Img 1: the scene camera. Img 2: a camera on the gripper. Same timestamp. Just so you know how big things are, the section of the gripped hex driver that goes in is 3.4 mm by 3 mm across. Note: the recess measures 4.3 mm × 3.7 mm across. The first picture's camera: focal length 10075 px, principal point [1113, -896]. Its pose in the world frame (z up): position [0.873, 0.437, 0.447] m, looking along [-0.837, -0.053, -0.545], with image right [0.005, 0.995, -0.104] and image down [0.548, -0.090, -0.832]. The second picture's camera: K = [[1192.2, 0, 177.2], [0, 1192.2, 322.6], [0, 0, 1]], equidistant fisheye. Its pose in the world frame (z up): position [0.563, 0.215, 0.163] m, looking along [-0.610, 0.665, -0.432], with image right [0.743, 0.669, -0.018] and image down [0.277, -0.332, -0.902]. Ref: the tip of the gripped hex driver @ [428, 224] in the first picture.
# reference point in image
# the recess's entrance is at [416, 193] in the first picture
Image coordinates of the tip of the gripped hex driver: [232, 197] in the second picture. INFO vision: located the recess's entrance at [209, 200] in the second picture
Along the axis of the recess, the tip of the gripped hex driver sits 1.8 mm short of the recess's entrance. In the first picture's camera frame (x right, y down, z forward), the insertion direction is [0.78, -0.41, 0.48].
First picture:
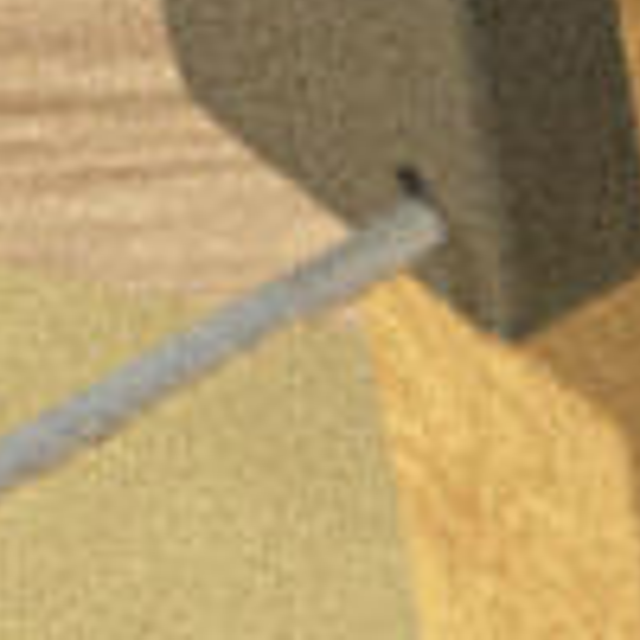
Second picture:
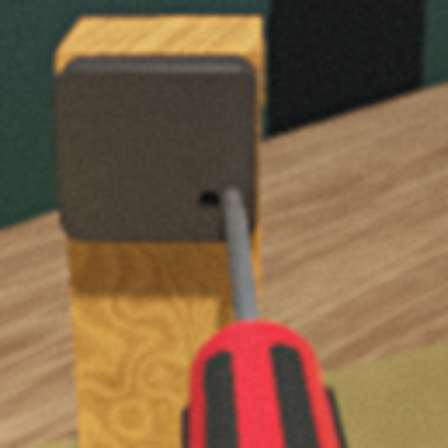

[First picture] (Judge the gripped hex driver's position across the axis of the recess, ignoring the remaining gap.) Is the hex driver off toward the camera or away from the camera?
toward the camera

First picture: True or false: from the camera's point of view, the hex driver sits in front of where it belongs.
True

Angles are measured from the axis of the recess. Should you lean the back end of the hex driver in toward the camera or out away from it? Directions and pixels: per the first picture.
away

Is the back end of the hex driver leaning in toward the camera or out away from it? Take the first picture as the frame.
toward

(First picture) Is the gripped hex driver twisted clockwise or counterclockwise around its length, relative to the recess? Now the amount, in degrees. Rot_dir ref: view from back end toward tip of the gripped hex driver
Unclear from this view: probably between 9.0 deg clockwise and 33.0 deg counterclockwise. I'd look again from closer, or from another side.

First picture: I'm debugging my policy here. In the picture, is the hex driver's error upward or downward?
Downward

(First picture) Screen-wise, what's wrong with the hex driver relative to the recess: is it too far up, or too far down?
It's too far down on the screen.
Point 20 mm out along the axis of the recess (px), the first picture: [121, 361]
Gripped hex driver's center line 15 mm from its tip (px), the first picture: [214, 349]
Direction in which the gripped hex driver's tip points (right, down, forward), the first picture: [0.74, -0.40, 0.54]
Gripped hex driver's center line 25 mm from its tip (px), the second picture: [238, 245]
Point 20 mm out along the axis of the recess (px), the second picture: [204, 243]
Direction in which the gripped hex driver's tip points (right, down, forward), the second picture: [0.01, -0.39, 0.92]
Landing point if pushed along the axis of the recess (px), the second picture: [232, 193]
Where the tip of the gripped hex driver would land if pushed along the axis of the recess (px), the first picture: [455, 209]
